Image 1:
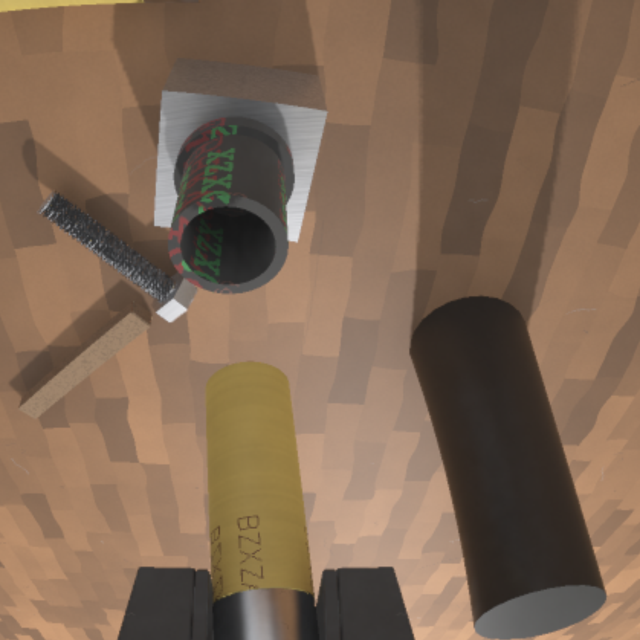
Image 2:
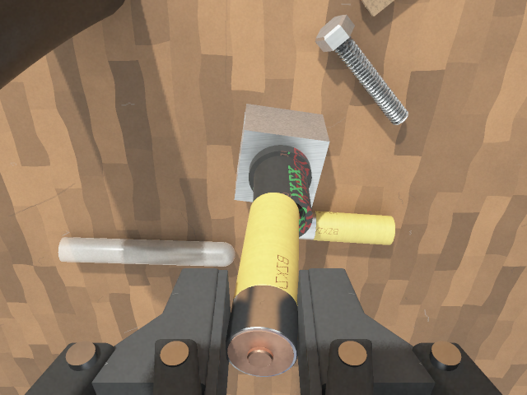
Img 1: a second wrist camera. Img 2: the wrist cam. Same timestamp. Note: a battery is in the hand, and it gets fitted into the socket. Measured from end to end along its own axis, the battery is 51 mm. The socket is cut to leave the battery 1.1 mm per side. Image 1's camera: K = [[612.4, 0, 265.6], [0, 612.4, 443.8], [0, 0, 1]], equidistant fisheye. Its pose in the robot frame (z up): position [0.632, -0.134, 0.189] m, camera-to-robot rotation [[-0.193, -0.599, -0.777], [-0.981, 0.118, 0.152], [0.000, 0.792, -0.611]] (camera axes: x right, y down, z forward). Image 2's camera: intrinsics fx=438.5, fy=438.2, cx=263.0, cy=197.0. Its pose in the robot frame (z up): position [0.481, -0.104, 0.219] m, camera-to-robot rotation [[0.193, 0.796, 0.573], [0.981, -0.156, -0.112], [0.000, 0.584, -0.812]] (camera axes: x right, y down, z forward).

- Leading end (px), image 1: (247, 387)
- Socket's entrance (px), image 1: (227, 247)
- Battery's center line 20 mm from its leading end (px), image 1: (255, 490)
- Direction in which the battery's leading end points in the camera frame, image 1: [-0.08, -0.84, 0.54]
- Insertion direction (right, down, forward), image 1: [0.00, -0.79, 0.61]
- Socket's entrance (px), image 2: (282, 219)
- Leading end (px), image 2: (274, 213)
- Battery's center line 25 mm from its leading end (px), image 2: (268, 269)
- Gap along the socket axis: 17.9 mm
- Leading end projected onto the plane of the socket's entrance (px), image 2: (273, 179)
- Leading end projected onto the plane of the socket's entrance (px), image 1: (249, 318)
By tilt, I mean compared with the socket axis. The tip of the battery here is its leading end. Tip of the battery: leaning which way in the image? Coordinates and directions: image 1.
Left
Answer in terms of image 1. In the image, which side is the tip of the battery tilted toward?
Left
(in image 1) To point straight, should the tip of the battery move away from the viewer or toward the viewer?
away
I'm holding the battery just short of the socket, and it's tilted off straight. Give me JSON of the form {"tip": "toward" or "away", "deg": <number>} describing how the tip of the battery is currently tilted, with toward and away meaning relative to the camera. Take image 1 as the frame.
{"tip": "toward", "deg": 4}
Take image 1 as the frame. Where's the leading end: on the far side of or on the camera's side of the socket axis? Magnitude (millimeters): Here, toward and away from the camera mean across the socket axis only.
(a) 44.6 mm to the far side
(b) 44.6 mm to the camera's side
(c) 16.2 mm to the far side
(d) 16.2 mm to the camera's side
c
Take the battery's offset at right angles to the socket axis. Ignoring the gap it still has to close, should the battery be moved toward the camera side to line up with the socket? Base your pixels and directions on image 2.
No
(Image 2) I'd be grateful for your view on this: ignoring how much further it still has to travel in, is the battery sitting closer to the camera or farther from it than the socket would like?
closer
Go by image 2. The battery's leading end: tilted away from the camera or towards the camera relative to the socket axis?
Away
